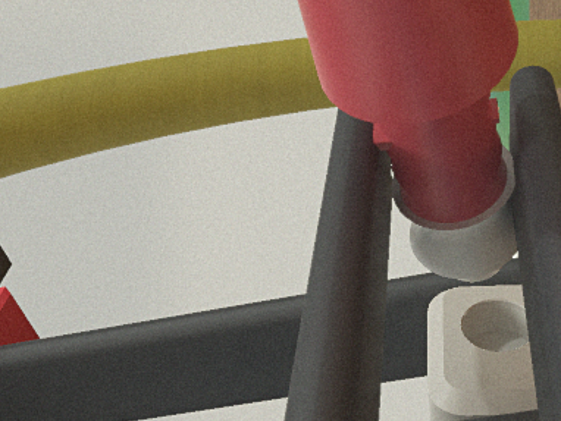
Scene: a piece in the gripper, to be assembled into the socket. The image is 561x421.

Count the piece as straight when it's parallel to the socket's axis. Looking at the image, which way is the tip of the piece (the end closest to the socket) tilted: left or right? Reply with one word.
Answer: right
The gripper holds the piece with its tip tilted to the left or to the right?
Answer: The tip is tilted to the right.
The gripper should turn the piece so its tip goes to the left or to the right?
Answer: So the tip goes to the left.
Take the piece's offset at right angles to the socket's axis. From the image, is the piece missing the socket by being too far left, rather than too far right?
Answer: Yes
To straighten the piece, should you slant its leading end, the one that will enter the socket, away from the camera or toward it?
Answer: toward
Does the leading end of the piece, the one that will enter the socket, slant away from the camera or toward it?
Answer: away
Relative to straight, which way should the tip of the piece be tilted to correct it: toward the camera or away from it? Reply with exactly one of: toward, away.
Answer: toward
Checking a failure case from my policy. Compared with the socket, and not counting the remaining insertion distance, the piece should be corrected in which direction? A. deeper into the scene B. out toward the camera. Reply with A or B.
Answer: B
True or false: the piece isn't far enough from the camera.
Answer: False
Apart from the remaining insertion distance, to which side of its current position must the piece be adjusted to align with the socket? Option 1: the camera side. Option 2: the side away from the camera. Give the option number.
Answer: 1
